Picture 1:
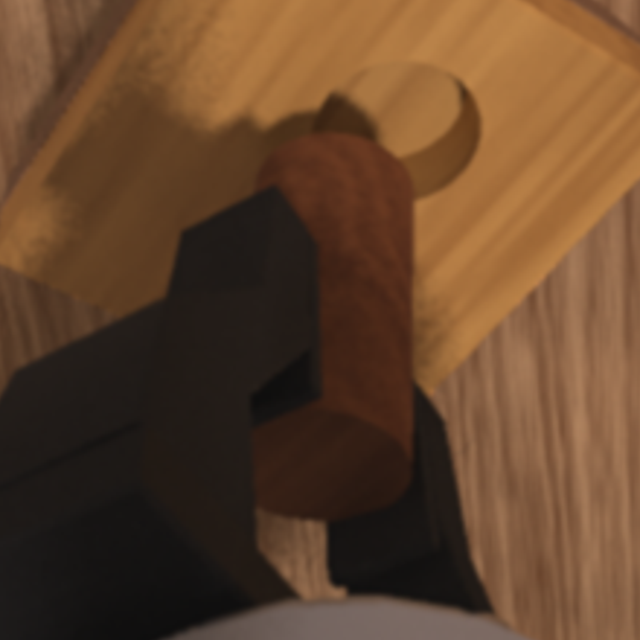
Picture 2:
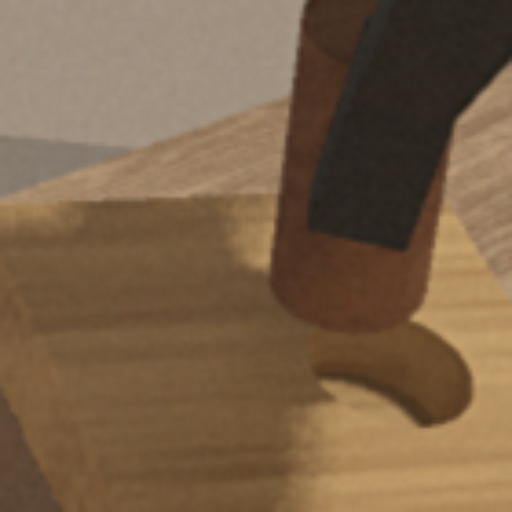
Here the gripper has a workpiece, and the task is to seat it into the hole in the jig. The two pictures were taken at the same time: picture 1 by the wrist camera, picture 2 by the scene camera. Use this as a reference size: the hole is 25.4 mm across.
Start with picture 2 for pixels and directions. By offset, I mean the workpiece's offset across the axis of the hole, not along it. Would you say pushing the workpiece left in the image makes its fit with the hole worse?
Yes

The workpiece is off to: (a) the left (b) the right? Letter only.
a

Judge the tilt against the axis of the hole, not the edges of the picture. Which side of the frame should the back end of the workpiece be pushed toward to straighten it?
Right

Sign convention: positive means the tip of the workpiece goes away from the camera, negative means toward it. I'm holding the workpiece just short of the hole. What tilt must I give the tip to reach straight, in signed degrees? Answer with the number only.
-5

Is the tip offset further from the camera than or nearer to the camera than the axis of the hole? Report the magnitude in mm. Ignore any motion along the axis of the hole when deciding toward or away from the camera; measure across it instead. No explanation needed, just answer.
1 mm further

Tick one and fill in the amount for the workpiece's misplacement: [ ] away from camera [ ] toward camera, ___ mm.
Away from camera, 1 mm
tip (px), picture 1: [334, 193]
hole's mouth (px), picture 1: [396, 135]
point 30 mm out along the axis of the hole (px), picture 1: [426, 262]
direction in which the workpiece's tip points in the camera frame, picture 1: [0.08, -0.68, 0.73]
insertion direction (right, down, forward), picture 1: [-0.06, -0.57, 0.82]
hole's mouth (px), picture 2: [390, 367]
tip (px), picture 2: [347, 281]
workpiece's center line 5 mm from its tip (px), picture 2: [351, 254]
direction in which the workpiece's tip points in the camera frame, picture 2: [-0.03, 0.69, 0.72]
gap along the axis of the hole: 11 mm
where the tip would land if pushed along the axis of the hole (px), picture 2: [325, 337]
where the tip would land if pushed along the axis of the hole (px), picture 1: [327, 151]

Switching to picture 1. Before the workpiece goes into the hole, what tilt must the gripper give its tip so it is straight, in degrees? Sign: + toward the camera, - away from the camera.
-6°

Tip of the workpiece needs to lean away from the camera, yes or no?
Yes
